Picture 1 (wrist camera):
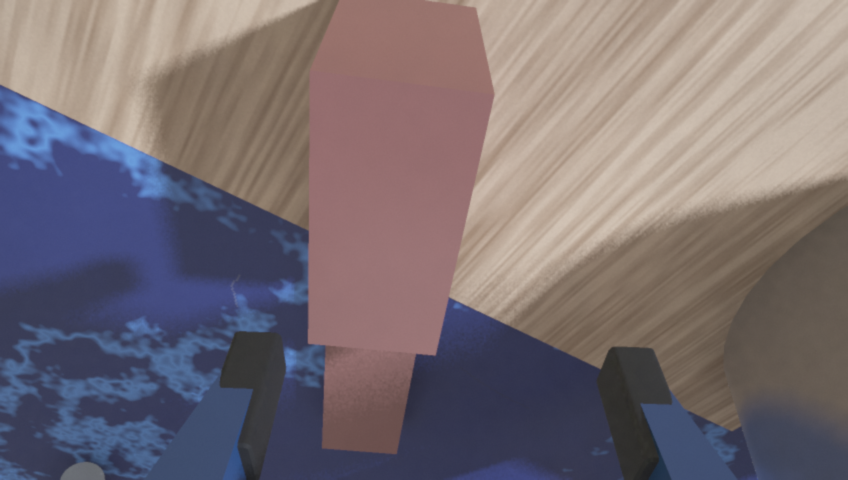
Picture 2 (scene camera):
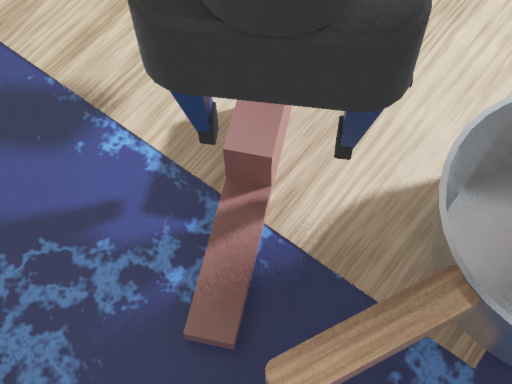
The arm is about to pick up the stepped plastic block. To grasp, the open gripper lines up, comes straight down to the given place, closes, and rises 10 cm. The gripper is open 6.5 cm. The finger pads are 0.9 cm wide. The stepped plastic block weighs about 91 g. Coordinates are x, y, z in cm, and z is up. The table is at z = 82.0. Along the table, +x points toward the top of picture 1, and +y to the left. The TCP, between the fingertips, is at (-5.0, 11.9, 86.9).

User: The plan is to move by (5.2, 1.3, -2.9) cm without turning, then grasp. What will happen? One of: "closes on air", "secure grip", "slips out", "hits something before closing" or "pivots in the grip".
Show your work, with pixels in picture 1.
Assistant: Open fingertips: (200, 48) and (548, 67)
Their height above the table: 2.0 cm
Way in: clear.
The fingers overlap it by 2.3 cm from their tips.
Width at the pads: 2.7 cm
Once gripped, the pads press on it head-on.
Weight: about 91 g
Center of mass: (383, 242), 4.8 cm horizontally from the middle of where it's gripped
The pads can hold that.
Answer: secure grip

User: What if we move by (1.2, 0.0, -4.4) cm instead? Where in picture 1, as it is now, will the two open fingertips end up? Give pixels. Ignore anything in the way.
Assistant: (312, 180) and (569, 193)

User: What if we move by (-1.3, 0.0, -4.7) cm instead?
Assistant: (325, 252) and (552, 262)

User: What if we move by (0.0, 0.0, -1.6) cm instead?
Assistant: (298, 297) and (585, 309)

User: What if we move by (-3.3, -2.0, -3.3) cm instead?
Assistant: (396, 337) and (621, 346)

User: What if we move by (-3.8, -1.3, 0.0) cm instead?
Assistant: (363, 452) and (625, 461)

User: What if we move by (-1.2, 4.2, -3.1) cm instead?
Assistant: (153, 287) and (402, 297)

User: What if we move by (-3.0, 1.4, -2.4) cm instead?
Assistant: (269, 355) and (508, 365)
